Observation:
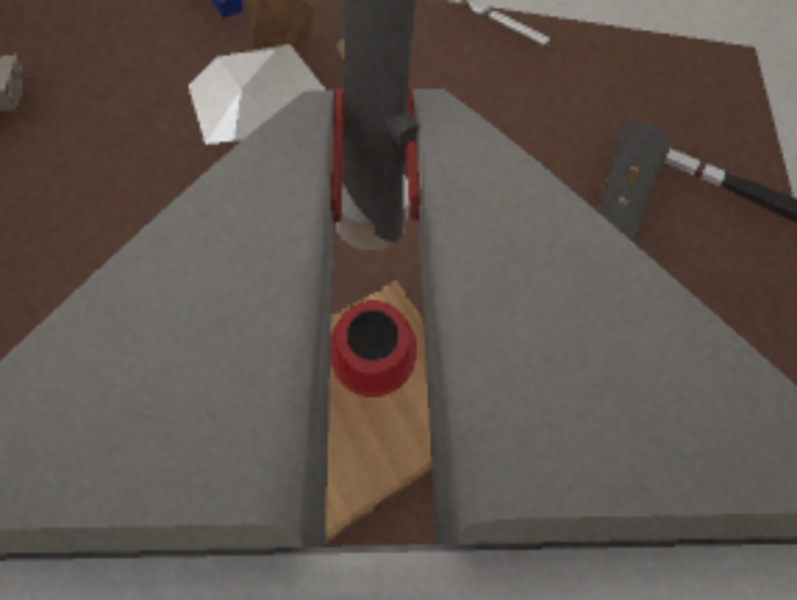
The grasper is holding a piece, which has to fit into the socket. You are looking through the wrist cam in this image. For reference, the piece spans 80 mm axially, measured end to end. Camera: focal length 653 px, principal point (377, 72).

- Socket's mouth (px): (372, 334)
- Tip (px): (370, 218)
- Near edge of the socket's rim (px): (373, 359)
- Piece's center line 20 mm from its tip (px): (372, 147)
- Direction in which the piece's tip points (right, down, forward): [-0.02, 0.69, 0.73]
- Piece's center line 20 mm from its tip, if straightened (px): (369, 140)
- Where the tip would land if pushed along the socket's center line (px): (372, 387)
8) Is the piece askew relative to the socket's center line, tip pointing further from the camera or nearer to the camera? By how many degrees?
4° further
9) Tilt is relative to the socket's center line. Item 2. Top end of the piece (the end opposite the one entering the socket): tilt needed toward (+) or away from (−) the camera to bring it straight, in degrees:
-4°
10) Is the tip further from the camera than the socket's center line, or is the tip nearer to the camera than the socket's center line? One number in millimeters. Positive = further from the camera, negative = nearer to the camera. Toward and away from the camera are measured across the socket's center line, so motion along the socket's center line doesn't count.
-13.2
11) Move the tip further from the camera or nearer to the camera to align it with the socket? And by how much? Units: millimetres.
13.2 mm further
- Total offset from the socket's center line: 13.2 mm
